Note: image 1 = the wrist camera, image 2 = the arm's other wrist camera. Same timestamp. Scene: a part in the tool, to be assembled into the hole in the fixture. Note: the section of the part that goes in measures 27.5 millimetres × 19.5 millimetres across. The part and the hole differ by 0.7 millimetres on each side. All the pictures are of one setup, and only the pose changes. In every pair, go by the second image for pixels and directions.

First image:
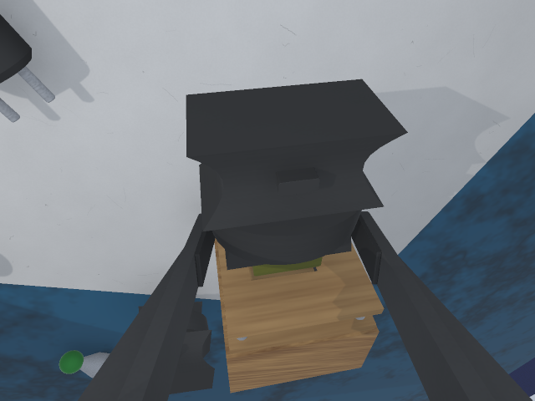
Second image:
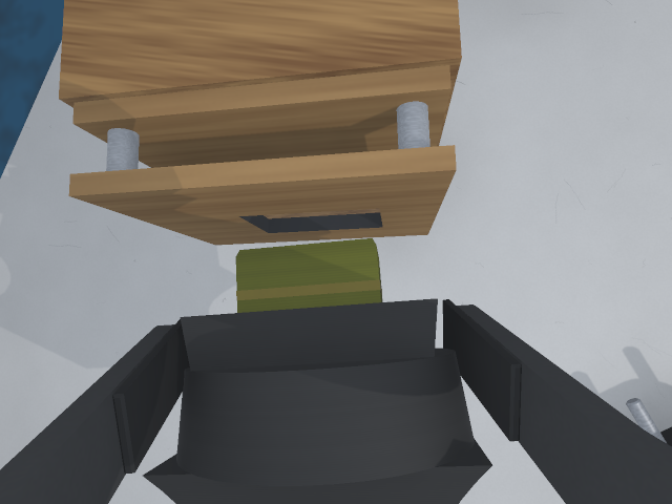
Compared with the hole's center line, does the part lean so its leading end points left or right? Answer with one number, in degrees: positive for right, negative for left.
-2.2
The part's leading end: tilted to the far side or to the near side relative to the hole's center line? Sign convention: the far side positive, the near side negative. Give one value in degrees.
2.0
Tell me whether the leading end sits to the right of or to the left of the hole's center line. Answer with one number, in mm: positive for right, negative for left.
-1.0
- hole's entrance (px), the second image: (317, 222)
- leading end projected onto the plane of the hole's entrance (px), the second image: (312, 218)
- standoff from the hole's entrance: 7.1 mm

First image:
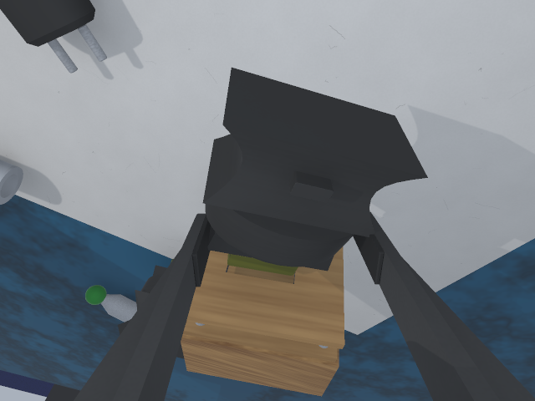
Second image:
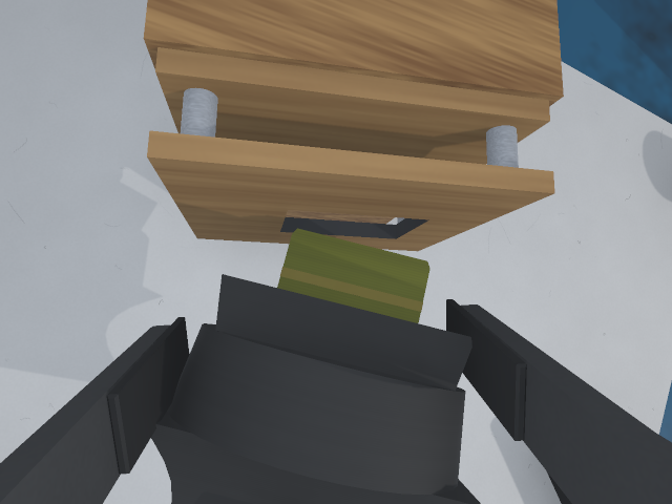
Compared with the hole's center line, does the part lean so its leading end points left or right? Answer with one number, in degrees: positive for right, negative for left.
12.7
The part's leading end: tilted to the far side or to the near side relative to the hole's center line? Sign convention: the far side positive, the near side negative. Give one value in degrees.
1.3
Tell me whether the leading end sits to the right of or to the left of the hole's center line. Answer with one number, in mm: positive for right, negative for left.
2.1
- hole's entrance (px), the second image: (349, 226)
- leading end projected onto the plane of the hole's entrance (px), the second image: (358, 225)
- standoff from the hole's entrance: 6.1 mm

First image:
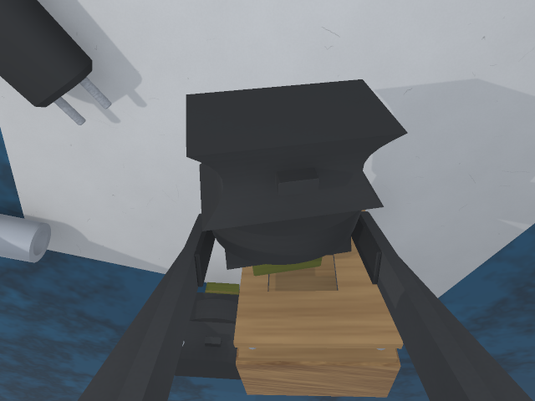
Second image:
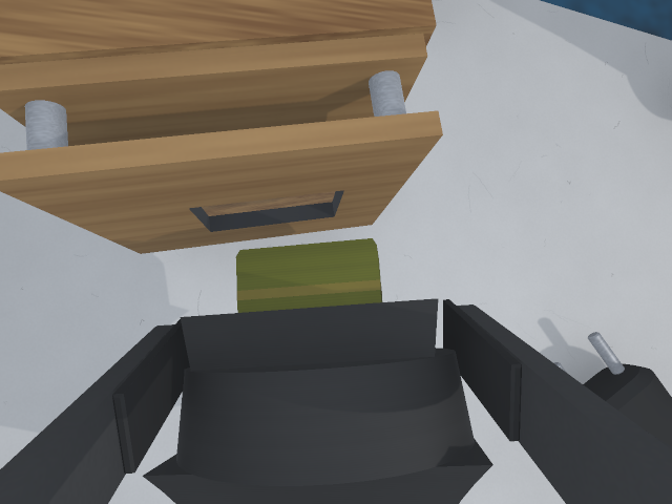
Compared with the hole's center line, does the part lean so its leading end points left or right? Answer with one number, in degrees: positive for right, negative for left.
4.6
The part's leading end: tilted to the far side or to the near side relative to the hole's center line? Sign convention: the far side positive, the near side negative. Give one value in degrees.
0.4
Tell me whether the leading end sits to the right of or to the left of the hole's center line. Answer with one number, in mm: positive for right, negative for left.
7.8
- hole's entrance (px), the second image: (271, 213)
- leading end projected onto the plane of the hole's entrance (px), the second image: (307, 211)
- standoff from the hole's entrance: 8.9 mm
